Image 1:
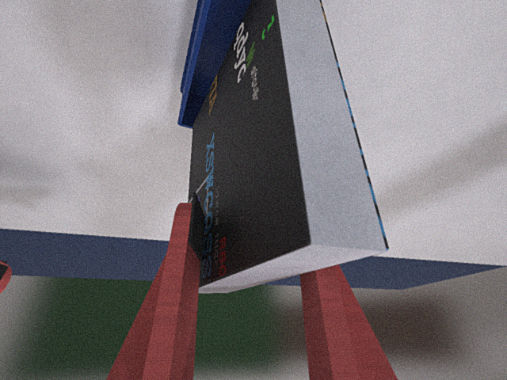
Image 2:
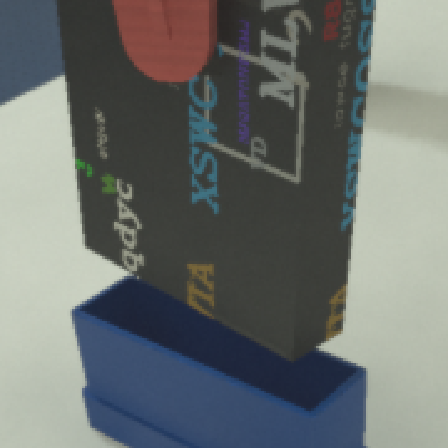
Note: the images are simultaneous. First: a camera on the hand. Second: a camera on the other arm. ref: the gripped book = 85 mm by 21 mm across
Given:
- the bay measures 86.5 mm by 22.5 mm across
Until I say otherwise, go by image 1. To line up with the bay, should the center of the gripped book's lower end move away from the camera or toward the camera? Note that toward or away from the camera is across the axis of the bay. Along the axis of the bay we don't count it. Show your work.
Image 1: leading end at (241, 75), bay at (218, 71)
Image 2: leading end at (207, 289), bay at (211, 338)
Let g be the gap along the axis, d the offset away from image 1's camera, and s the offset to the right in image 1
s ≈ 10.7 mm
In image 1 it looks 0.3 mm out along the axis: 0.59 g + 0.8 d - 0.05 s = 0.3
In image 2 it looks 14.1 mm out along the axis: 0.83 g - 0.26 d + 0.49 s = 14.1
Solving: g = 8.9 mm, d = -5.5 mm
Answer: away

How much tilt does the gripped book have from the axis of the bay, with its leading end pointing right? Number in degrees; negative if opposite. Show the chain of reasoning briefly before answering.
Leading end at (241, 75)
50 mm back along its center line: (244, 169)
If it were straight, that would be at (240, 164)
The difference has a component of 5.1 px right
At about 2.69 px/mm, that's 5.1 / 2.69 = 1.9 mm
Its tail end leans asin(1.9 / 50) = 2° that way, so its leading end points left
Answer: -2

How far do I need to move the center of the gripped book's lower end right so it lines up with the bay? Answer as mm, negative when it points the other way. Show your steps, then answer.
Leading end at (241, 75), bay at (218, 71)
Gap along the axis ≈ 8.9 mm
Pushed straight in, it lands at (241, 63)
Its miss has a component of 22.3 px right
Scale that way ≈ 2.08 px/mm
Offset = 22.3 / 2.08 = 10.7 mm
Answer: -10.7

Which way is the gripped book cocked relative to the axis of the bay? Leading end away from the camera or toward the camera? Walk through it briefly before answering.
Leading end at (241, 75)
50 mm back along its center line: (244, 169)
If it were straight, that would be at (240, 164)
The difference has a component of 5.0 px away from the camera
At about 1.55 px/mm, that's 5.0 / 1.55 = 3.2 mm
Its tail end leans asin(3.2 / 50) = 4° that way, so its leading end points toward the camera
Answer: toward

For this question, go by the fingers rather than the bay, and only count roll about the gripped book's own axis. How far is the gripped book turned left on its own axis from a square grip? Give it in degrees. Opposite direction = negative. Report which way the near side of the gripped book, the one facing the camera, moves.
-27

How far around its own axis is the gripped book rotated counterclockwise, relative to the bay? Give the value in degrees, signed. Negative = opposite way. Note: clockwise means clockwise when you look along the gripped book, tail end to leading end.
-5
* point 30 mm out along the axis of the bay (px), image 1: (215, 115)
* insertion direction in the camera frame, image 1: [-0.02, -0.87, 0.50]
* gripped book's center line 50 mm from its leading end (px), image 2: (204, 114)
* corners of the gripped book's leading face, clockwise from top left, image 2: (86, 248), (136, 228), (340, 334), (292, 362)
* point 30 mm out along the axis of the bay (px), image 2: (202, 242)
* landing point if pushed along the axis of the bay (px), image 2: (209, 315)
